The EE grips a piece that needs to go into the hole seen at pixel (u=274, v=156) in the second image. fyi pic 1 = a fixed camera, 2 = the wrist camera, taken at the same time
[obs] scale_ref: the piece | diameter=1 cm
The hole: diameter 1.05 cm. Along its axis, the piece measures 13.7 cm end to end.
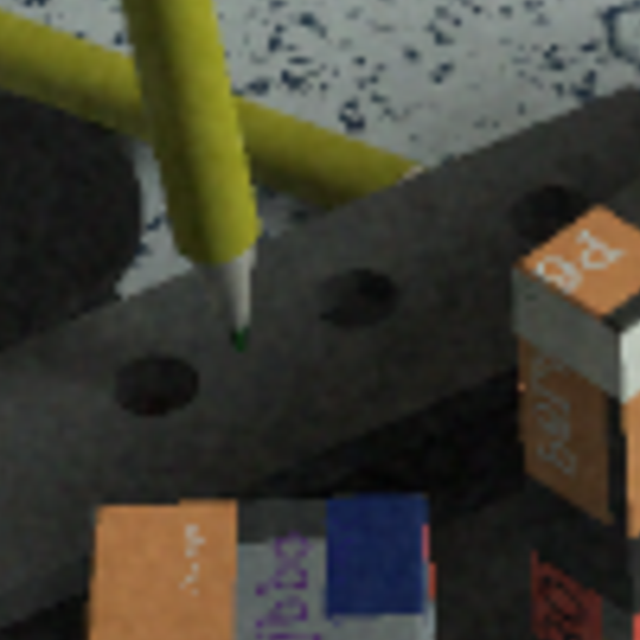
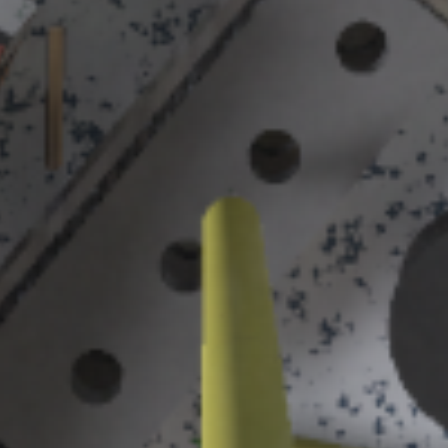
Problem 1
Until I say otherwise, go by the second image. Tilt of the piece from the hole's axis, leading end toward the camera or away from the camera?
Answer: away
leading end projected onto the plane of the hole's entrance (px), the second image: (229, 187)
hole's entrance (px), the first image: (154, 385)
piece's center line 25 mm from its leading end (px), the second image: (232, 236)
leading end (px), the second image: (229, 193)
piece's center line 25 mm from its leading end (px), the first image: (209, 201)
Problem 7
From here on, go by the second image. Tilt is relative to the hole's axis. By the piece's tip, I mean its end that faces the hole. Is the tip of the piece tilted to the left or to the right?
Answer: The tip is tilted to the left.
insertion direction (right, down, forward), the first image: [0.03, 0.75, 0.66]
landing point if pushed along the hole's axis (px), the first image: (242, 367)
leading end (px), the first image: (241, 349)
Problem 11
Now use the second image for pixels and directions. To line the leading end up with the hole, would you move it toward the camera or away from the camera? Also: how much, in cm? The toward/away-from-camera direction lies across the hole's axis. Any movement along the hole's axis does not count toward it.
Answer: 0.6 cm toward
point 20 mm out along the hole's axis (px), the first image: (139, 258)
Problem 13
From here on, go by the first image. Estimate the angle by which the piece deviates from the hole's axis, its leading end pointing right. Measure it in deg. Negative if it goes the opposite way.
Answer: 4
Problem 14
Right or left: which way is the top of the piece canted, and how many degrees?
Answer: Left, 4 degrees
